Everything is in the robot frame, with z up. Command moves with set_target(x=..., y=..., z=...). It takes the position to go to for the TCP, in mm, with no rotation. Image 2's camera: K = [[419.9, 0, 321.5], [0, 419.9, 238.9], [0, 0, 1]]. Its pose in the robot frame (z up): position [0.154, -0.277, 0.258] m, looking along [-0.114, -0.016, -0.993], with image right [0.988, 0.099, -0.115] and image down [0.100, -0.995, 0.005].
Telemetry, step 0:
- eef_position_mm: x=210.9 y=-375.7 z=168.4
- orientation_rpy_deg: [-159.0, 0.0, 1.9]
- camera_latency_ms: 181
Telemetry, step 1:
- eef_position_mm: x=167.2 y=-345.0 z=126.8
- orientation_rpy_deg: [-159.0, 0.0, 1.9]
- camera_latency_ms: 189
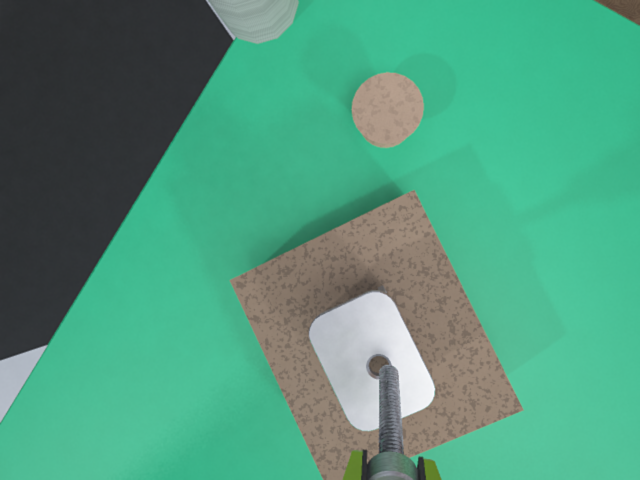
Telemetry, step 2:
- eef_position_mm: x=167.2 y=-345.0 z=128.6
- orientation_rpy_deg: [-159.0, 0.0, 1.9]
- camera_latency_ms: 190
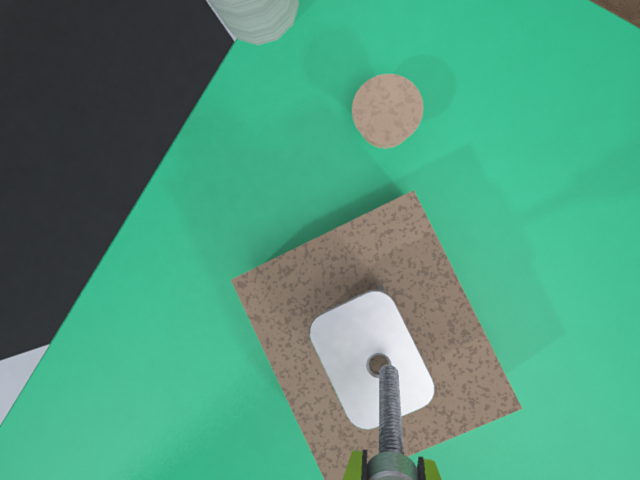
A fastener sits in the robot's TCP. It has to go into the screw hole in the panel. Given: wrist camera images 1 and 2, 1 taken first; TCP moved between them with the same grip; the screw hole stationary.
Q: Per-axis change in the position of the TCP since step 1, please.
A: x=0.0 y=0.0 z=1.8

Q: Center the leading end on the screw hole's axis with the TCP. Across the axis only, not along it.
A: set_target(x=163.6, y=-346.7, z=128.6)
